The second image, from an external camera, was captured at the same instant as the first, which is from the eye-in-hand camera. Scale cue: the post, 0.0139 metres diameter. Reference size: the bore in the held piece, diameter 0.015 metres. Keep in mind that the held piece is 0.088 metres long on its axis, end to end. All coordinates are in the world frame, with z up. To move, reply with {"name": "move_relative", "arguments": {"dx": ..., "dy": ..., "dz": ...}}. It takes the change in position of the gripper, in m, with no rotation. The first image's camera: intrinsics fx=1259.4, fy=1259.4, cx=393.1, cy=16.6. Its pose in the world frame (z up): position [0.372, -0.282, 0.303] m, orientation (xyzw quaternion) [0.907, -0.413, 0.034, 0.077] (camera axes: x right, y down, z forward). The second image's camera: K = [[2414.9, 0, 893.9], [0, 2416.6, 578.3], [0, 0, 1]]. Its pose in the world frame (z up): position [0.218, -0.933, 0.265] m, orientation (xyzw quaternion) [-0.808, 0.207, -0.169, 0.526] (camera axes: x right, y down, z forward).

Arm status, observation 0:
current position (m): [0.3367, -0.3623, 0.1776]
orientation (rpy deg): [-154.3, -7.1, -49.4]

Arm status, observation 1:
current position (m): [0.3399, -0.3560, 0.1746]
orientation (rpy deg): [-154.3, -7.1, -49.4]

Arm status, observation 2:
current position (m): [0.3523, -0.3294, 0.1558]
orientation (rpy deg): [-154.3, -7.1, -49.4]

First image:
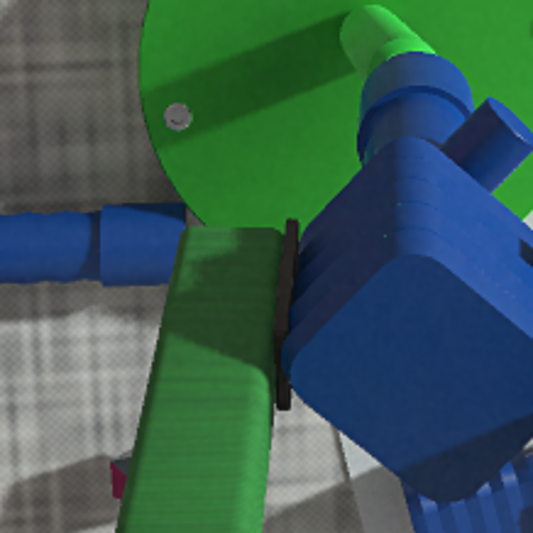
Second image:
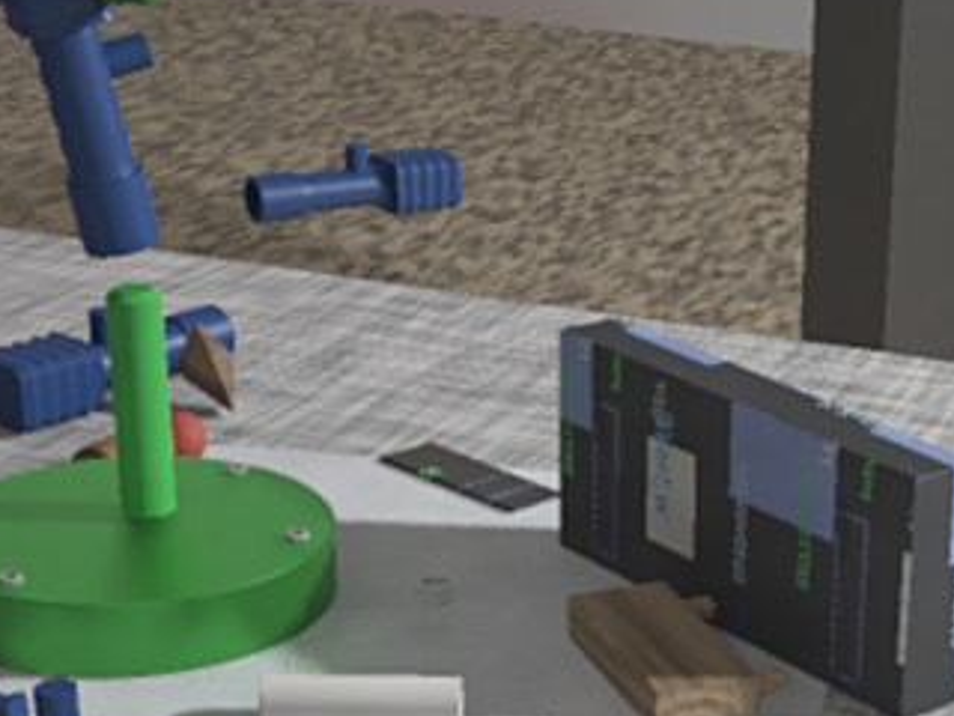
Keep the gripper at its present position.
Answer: {"name": "move_relative", "arguments": {"dx": 0.0000, "dy": 0.0000, "dz": 0.0000}}
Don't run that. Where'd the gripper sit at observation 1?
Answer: [0.3399, -0.3560, 0.1746]
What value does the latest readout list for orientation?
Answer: [-154.3, -7.1, -49.4]
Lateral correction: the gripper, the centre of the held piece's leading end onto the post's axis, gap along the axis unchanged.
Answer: {"name": "move_relative", "arguments": {"dx": 0.0020, "dy": 0.0019, "dz": 0.0000}}
